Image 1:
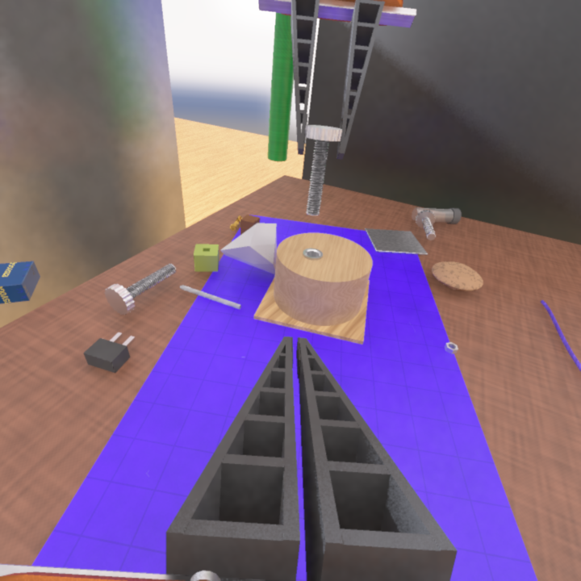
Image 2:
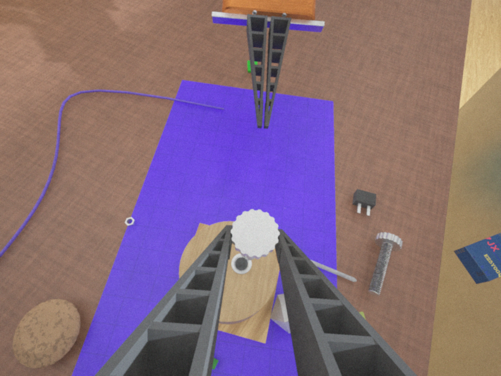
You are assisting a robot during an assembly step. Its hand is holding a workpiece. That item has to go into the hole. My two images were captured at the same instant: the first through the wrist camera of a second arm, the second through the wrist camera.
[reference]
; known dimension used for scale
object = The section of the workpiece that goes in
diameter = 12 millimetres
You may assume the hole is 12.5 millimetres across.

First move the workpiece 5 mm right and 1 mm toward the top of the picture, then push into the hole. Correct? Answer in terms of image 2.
Not yet. That move goes the wrong way. Tilt the workpiece's top 5° toward the top of the picture, pivoting on its tip. Shift the workpiece 5 mm left and 1 mm toward the top of the picture. Then slide it straight in.
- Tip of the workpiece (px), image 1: (312, 213)
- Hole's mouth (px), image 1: (312, 253)
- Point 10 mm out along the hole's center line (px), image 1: (314, 243)
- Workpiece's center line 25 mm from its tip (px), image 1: (316, 185)
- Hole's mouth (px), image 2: (241, 263)
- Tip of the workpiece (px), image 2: (249, 253)
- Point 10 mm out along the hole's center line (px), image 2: (241, 260)
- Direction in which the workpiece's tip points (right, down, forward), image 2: [-0.05, 0.40, 0.92]
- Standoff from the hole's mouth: 39 mm
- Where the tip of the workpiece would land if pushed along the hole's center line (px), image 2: (247, 264)
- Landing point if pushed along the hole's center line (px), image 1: (307, 252)
